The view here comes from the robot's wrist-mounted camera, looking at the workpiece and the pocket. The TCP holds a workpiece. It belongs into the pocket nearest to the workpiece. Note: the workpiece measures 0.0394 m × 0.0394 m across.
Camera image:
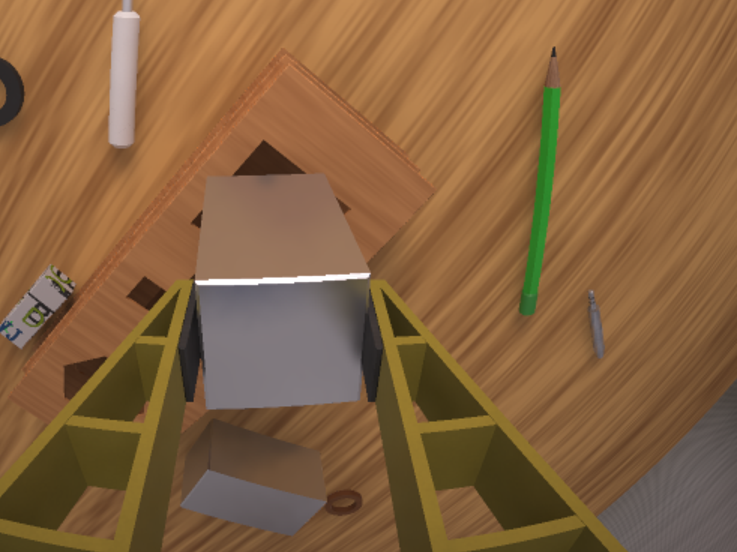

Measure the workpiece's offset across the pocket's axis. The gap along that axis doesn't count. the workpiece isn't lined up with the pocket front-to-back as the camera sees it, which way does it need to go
back, away from the camera
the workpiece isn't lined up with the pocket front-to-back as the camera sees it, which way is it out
forward, toward the camera
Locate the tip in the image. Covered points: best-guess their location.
(266, 227)
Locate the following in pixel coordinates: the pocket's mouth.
(270, 217)
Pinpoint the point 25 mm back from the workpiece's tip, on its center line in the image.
(271, 261)
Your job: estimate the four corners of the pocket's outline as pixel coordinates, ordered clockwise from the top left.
(263, 139), (351, 209), (277, 285), (190, 223)
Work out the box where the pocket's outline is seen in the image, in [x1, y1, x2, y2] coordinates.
[190, 139, 351, 285]
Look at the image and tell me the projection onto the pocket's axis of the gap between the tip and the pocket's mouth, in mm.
12.4
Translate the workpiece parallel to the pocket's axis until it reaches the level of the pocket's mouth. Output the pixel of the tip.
(265, 212)
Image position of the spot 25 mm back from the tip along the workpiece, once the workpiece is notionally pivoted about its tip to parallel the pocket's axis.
(268, 262)
